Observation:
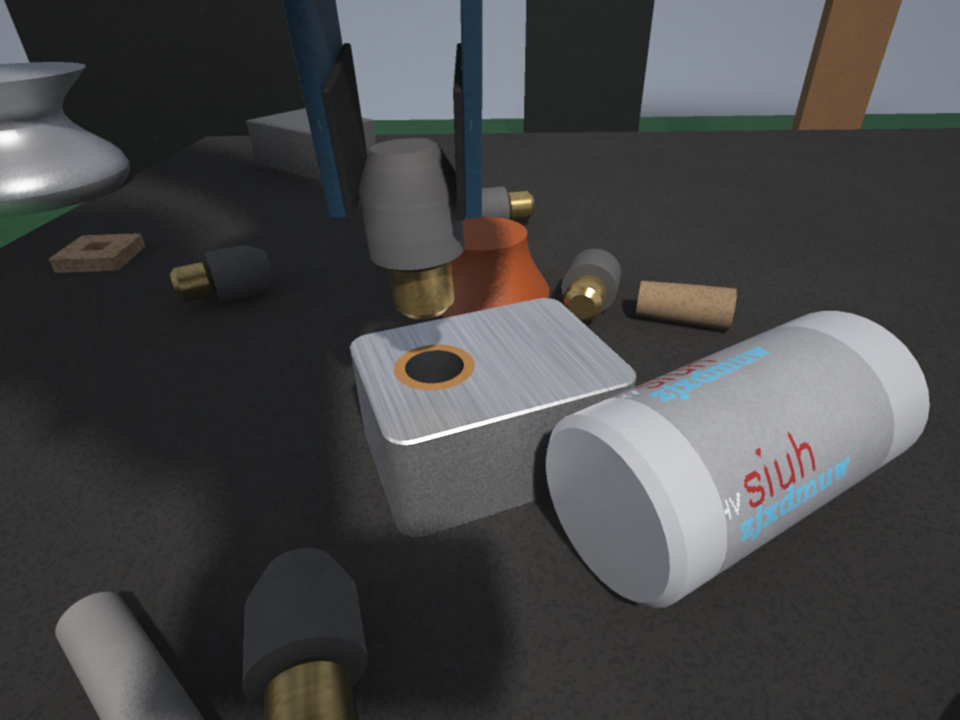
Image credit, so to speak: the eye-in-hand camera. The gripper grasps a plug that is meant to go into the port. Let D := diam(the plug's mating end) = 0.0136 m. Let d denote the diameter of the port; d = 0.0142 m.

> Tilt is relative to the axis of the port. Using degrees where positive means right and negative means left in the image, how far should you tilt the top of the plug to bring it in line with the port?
2°
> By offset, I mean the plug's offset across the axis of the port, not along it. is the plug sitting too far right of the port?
no
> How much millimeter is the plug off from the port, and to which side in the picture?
1.1 mm to the left
